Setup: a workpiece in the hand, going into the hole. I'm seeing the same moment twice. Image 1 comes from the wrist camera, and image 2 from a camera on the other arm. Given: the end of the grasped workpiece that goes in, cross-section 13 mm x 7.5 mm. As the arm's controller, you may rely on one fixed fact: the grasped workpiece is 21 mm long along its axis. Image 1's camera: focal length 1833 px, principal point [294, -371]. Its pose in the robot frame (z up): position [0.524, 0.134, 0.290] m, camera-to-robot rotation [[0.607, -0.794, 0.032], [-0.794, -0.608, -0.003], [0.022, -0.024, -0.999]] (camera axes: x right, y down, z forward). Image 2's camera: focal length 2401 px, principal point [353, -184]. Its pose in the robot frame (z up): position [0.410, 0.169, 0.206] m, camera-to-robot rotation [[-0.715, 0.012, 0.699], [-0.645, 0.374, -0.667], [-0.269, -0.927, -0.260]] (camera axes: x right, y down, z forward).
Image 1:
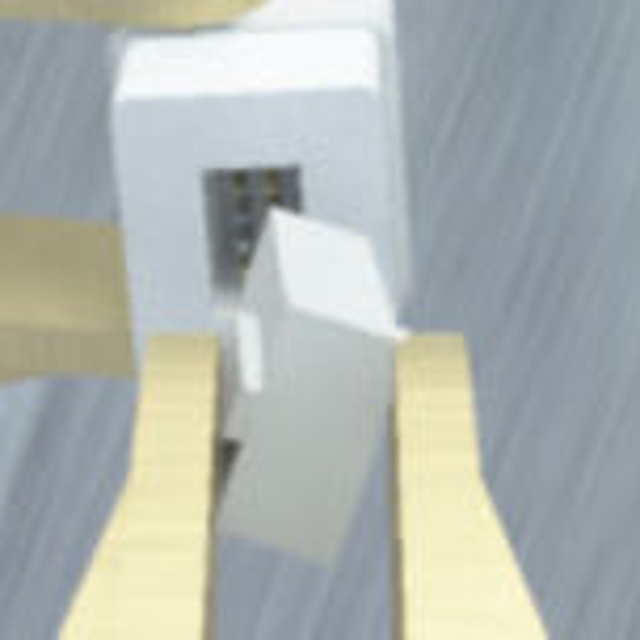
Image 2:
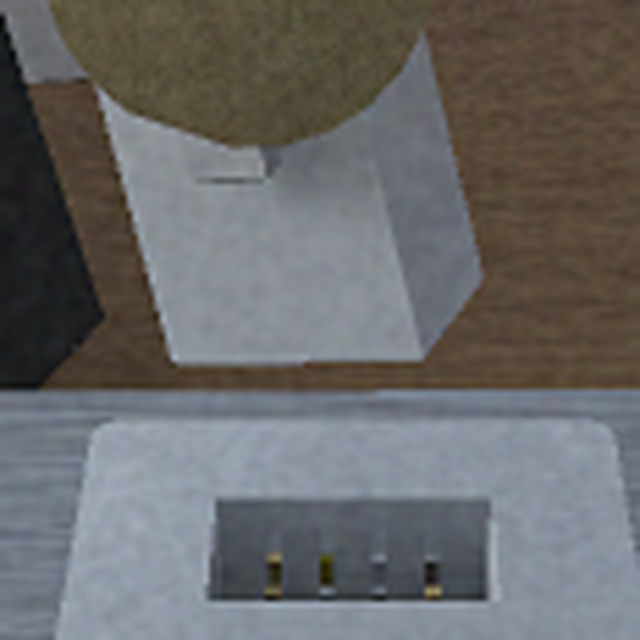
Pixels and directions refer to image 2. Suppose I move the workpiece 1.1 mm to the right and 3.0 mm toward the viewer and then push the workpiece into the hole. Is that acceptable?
Not yet. Swing the workpiece's back end 13° to the right and 6° toward the viewer, pivoting on its tip. Twist it 24° anticlockwise, as seen from its back end. Then make that move, and guide it straight in.
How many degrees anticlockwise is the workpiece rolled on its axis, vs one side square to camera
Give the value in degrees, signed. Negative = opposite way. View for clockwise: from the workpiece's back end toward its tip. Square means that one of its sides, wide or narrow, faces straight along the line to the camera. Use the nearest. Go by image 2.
-31
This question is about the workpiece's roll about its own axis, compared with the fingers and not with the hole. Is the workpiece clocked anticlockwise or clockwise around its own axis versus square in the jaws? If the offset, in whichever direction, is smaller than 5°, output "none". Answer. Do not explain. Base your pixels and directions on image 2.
Clockwise
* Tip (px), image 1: [290, 305]
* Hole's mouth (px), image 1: [256, 242]
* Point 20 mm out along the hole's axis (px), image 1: [244, 411]
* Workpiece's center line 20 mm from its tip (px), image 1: [310, 427]
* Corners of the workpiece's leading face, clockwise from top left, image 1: [270, 205], [367, 237], [309, 405], [212, 374]
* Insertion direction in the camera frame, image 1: [0.02, -0.25, 0.97]
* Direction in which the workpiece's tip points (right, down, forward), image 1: [-0.07, -0.01, 1.00]
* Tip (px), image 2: [330, 326]
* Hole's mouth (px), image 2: [353, 547]
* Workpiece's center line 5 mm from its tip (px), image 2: [304, 227]
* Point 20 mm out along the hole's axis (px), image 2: [353, 161]
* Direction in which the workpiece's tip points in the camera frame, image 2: [0.23, 0.95, 0.22]
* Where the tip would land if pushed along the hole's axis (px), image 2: [330, 508]
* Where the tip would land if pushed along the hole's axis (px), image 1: [293, 228]
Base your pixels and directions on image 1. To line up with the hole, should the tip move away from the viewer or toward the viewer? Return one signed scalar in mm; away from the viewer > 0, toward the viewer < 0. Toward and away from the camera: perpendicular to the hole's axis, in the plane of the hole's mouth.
1.4
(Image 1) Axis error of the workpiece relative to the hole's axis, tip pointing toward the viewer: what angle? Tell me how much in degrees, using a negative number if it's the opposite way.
-14
